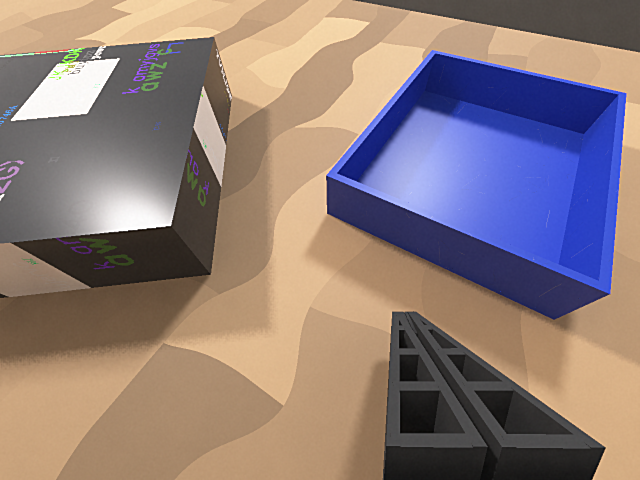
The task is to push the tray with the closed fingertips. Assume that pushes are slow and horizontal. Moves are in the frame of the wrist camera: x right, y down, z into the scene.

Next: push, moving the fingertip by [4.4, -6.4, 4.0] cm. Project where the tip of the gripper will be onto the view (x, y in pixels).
[458, 189]

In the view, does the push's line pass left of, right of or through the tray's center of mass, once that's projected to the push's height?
Through it

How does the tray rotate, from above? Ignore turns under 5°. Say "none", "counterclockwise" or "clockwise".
none
